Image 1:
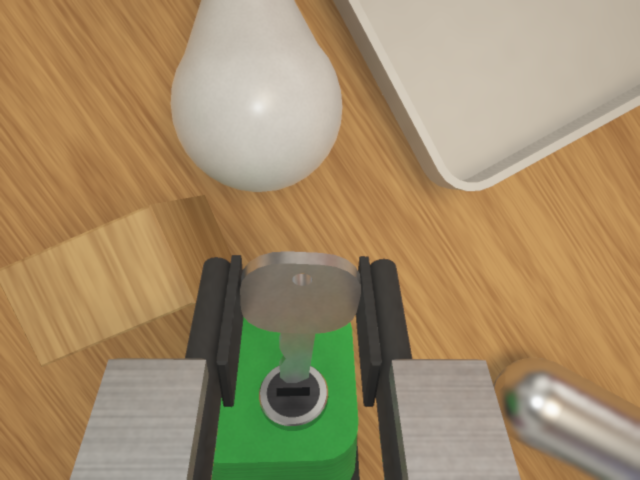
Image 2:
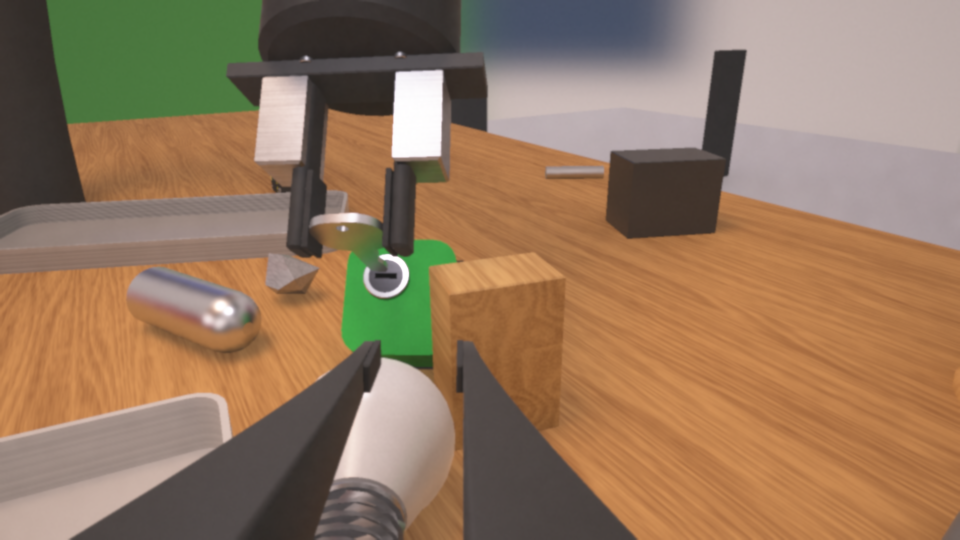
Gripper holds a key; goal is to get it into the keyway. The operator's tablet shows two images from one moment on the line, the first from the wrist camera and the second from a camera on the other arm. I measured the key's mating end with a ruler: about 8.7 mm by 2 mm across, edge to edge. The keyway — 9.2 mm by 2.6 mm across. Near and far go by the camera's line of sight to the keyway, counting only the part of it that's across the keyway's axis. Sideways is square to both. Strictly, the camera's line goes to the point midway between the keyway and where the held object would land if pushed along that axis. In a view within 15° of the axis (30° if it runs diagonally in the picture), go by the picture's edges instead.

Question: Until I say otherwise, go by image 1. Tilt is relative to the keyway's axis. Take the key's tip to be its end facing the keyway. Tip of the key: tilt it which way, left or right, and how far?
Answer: 6° to the right

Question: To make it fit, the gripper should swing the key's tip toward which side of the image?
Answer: Right

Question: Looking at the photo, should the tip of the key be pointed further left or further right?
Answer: It should be pointed further right.
